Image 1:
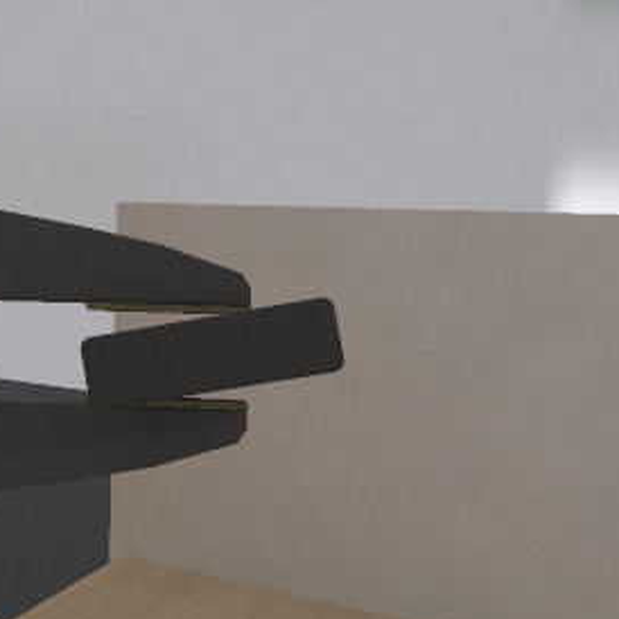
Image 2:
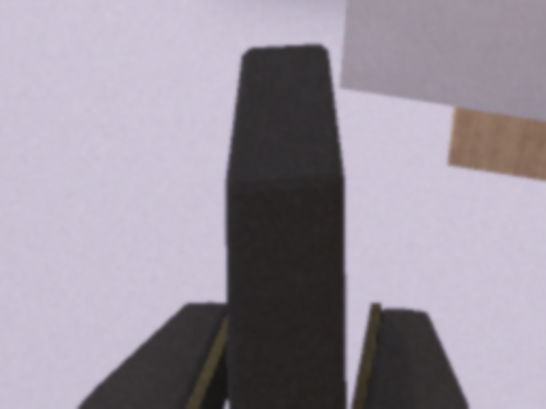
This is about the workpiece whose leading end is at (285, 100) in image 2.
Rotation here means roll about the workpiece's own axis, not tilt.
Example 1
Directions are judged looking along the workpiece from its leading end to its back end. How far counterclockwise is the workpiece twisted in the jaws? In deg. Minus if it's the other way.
+11.5

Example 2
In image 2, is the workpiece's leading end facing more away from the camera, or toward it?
toward

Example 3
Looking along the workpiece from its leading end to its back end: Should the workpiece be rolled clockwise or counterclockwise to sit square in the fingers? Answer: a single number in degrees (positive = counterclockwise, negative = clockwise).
-11.5

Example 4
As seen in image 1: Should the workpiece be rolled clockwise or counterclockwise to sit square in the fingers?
clockwise

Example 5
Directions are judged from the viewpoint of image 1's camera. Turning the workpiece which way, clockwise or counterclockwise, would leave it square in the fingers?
clockwise

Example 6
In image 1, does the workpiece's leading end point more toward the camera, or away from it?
toward
